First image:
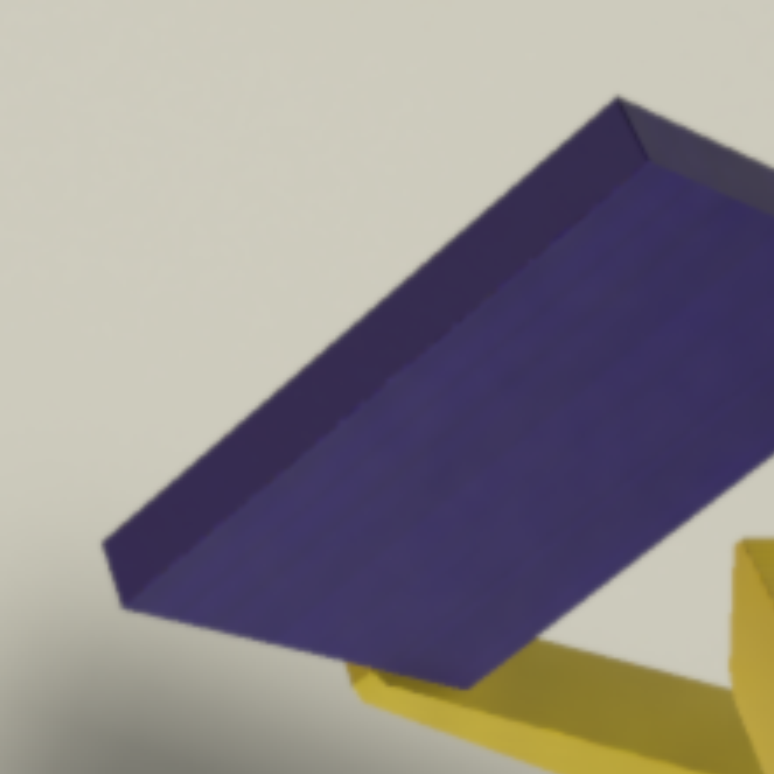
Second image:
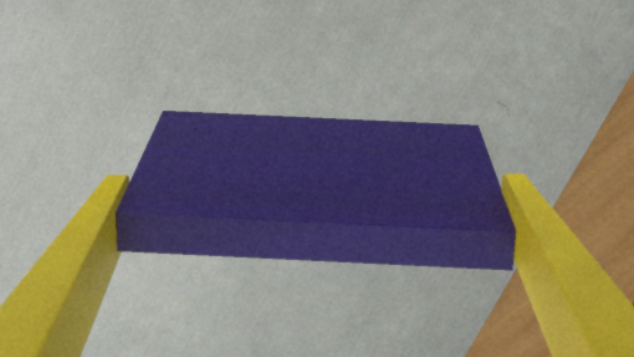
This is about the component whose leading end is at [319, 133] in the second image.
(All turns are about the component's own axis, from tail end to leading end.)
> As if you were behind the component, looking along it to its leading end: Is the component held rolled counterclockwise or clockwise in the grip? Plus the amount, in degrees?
3 deg clockwise
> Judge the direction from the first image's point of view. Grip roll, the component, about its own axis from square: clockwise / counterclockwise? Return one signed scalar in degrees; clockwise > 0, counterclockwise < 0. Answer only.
-3
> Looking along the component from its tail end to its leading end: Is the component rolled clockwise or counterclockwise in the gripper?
Clockwise
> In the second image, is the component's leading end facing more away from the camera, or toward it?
Away
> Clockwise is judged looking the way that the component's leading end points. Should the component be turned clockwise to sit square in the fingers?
No
